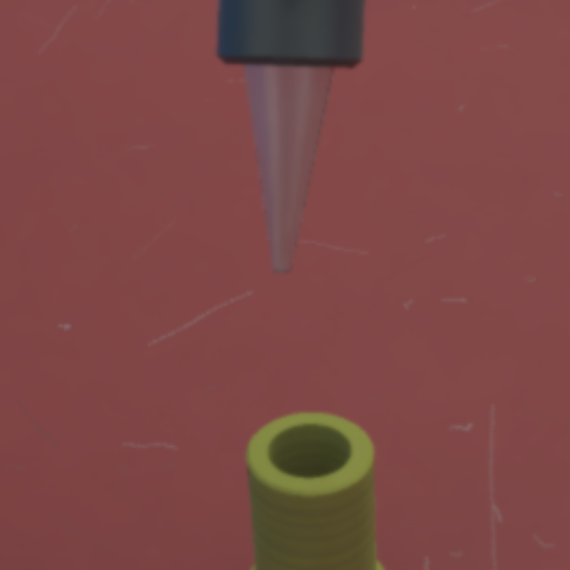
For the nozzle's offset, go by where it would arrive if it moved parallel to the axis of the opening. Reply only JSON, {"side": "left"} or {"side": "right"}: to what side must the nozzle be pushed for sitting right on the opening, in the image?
{"side": "right"}
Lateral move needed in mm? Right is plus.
2.3 mm
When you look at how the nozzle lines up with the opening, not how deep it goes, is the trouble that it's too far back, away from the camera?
No
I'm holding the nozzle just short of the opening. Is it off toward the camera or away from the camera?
It's off toward the camera.
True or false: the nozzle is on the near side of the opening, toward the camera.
True
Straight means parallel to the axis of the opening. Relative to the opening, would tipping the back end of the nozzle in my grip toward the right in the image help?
No
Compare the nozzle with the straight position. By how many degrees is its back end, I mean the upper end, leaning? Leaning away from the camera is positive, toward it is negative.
+22.4°
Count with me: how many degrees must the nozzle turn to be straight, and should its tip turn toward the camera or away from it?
22.4 degrees, away from the camera.
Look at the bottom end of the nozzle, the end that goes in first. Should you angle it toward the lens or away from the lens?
away
